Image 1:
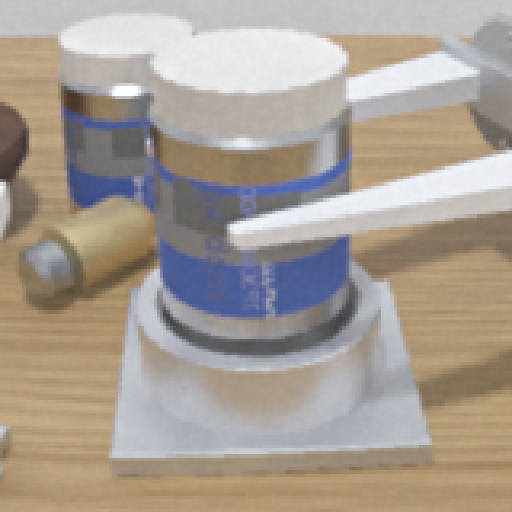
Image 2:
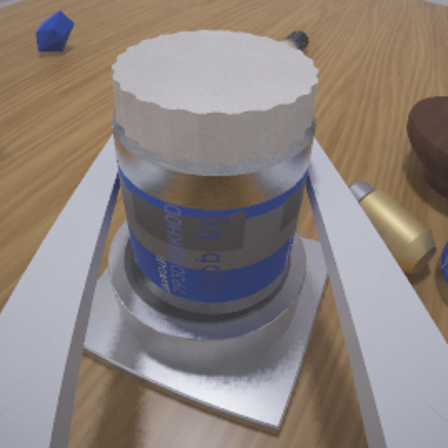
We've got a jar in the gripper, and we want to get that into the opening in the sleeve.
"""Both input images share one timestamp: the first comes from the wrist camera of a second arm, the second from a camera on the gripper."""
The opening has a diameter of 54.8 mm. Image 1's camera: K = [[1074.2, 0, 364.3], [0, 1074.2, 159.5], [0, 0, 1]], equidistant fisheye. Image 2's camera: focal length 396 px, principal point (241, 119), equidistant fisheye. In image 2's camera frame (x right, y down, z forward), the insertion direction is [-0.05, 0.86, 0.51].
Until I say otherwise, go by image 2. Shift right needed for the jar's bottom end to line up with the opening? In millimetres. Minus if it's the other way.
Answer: -1.7

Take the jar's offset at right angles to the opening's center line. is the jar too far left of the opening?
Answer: no
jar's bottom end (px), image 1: (255, 293)
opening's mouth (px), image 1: (257, 297)
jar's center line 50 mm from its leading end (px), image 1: (251, 132)
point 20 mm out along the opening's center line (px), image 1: (256, 236)
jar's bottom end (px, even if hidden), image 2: (211, 252)
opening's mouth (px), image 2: (207, 252)
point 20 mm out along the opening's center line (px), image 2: (206, 213)
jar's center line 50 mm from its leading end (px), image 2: (213, 133)
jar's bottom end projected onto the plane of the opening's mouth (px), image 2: (211, 253)
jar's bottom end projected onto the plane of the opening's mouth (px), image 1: (255, 294)

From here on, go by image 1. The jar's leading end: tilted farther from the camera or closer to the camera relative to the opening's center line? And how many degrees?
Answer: 0°

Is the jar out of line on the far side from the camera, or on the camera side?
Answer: On the far side from the camera, 1.6 mm.

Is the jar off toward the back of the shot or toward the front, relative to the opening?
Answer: Toward the back
